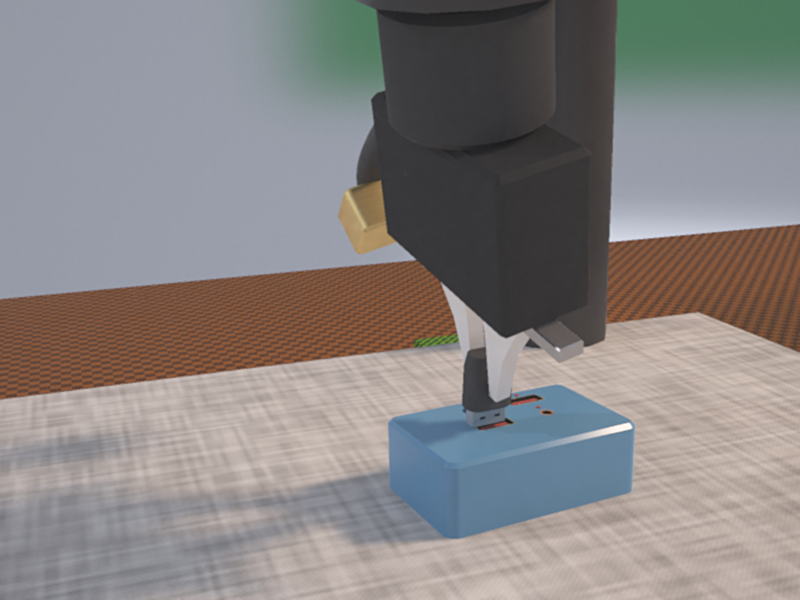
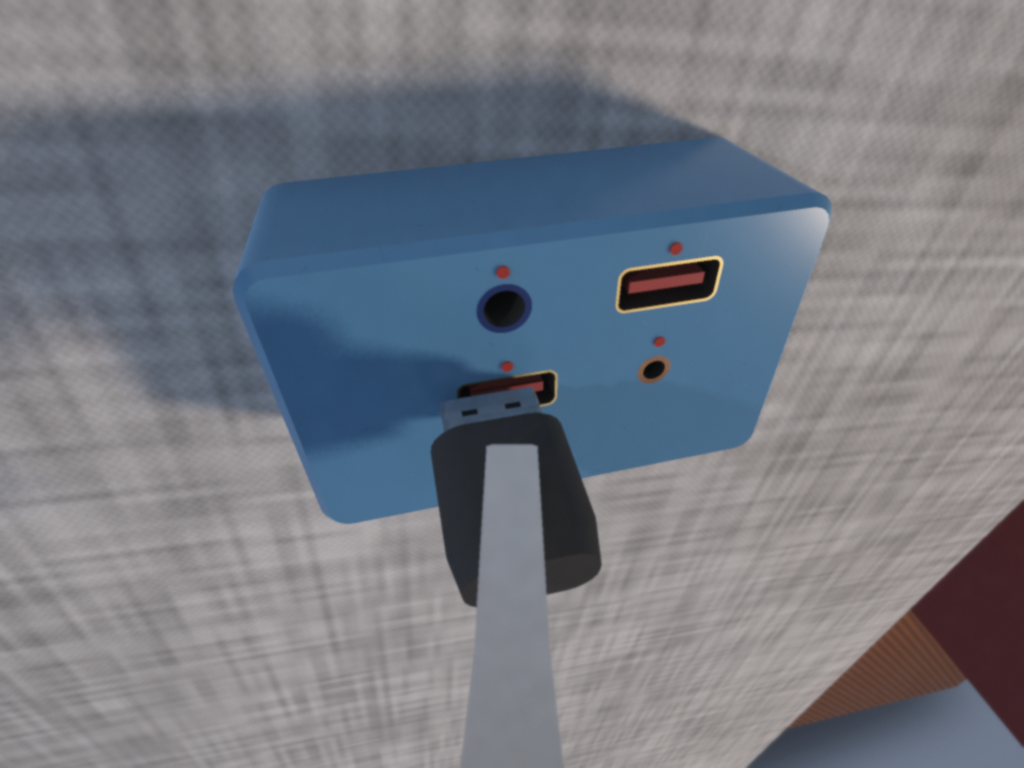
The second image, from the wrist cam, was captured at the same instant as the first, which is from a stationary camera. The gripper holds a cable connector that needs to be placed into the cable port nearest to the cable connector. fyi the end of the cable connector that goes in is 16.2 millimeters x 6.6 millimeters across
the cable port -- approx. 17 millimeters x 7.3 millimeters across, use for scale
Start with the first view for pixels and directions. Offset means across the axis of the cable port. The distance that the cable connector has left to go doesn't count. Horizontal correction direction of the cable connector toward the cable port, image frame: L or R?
R
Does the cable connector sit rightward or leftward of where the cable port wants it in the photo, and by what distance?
Leftward, 3.5 mm
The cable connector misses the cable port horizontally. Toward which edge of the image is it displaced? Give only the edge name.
left
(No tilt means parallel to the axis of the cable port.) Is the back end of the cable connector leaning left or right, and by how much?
Right, 3°
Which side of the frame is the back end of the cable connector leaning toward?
Right
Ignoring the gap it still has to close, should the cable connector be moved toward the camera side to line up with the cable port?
No
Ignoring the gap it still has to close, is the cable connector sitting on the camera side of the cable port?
Yes
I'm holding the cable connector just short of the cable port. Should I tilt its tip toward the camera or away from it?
Toward the camera.
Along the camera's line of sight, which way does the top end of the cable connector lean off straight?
Toward the camera
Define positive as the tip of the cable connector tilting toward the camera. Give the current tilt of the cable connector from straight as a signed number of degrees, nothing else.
-5
